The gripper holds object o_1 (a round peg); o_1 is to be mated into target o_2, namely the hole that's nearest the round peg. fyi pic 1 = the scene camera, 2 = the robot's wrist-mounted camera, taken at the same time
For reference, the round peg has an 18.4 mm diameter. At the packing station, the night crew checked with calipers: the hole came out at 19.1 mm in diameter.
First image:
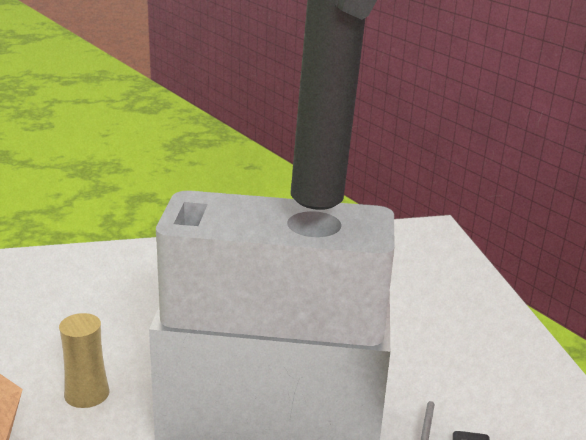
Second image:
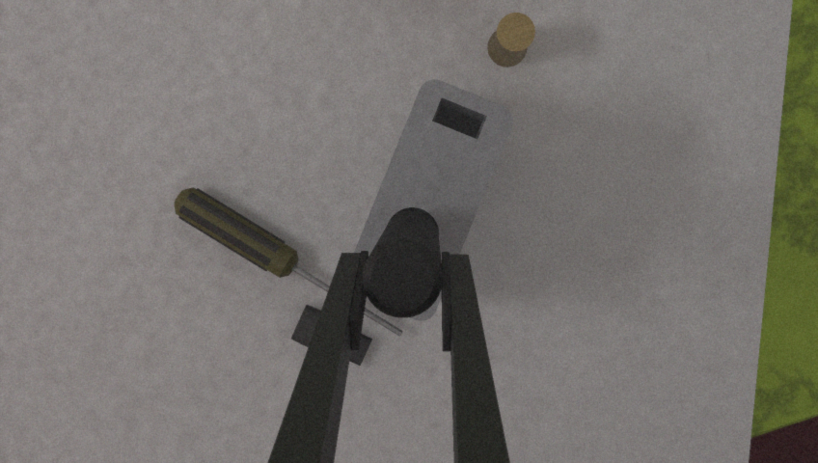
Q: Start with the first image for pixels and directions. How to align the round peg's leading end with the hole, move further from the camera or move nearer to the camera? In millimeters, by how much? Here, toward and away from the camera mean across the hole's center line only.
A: 0 mm
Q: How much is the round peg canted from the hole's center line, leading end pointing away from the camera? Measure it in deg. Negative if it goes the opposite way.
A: -0.8
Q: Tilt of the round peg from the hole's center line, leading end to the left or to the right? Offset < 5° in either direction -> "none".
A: none
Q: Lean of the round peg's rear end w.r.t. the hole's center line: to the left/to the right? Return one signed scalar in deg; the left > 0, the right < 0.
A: -2.3
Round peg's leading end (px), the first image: [316, 200]
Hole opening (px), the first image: [314, 223]
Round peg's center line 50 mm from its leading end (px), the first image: [331, 58]
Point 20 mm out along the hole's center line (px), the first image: [317, 172]
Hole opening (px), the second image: [412, 234]
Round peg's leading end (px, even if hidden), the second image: [411, 236]
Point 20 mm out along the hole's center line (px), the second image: [410, 238]
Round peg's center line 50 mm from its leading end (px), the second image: [407, 257]
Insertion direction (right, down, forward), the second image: [0.03, -0.07, 1.00]
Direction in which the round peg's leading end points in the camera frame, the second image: [0.03, -0.11, 0.99]
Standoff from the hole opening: 9 mm
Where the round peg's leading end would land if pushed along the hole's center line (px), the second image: [412, 235]
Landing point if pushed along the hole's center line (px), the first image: [315, 223]
